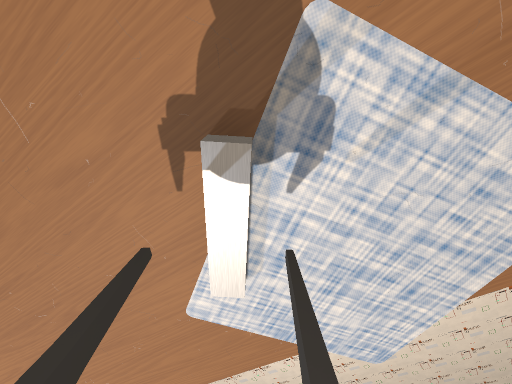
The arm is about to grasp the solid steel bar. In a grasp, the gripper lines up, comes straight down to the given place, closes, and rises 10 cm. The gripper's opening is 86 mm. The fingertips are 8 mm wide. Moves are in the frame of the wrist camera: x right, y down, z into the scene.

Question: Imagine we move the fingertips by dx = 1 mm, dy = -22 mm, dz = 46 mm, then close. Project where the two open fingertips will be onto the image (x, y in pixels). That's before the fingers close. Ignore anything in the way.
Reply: (179, 210) and (278, 211)

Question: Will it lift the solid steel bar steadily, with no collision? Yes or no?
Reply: Yes

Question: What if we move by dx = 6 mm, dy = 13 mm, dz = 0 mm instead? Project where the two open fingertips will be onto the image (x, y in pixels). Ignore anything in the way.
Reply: (161, 271) and (295, 273)

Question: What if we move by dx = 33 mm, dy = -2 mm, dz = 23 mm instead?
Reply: (209, 240) and (324, 241)

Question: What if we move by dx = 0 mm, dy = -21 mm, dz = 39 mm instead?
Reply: (174, 212) and (278, 213)
